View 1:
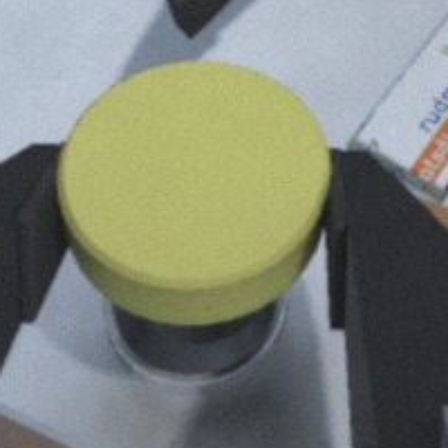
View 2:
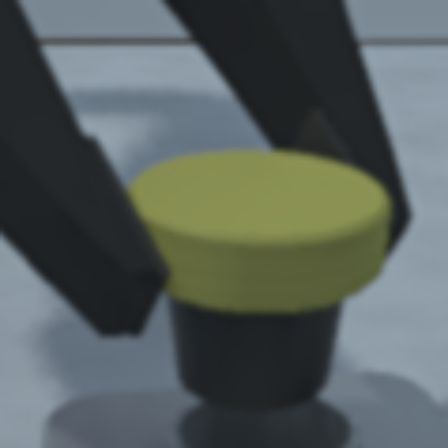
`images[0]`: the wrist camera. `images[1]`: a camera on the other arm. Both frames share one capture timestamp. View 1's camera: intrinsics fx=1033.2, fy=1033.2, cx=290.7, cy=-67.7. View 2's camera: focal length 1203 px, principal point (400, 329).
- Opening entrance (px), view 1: (195, 290)
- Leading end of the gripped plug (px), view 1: (200, 272)
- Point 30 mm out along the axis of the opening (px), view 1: (183, 195)
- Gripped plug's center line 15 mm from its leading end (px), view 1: (197, 219)
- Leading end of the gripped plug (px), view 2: (253, 373)
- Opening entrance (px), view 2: (265, 428)
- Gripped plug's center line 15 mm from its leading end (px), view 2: (256, 283)
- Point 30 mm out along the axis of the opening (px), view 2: (269, 244)
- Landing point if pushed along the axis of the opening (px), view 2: (253, 427)
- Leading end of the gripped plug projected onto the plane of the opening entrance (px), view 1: (203, 298)

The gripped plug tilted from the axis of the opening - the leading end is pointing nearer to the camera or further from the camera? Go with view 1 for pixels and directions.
Nearer

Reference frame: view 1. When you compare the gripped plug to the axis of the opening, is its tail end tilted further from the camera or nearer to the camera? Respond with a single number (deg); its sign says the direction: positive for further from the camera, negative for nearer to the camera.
+2.9

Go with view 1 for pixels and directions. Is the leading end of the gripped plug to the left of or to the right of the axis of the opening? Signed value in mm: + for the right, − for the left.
+1.2

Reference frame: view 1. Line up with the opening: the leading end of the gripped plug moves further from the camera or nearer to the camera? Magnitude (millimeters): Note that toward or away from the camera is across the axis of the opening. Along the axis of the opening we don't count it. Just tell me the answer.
1.5 mm further

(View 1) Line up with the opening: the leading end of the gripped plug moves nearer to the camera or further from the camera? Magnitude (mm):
1.5 mm further

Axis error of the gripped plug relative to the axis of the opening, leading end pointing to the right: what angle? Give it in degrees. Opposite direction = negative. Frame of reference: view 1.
-1.8

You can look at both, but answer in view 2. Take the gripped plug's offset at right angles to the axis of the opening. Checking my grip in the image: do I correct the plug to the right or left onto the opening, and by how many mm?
Right, 1.9 mm

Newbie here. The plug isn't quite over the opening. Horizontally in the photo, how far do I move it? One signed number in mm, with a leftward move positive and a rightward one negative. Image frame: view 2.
-1.9 mm

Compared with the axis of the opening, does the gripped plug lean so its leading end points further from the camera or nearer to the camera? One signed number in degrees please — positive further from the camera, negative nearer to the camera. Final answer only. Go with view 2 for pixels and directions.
+3.3

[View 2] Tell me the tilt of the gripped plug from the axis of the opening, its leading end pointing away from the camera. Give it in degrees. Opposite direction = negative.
+3.3
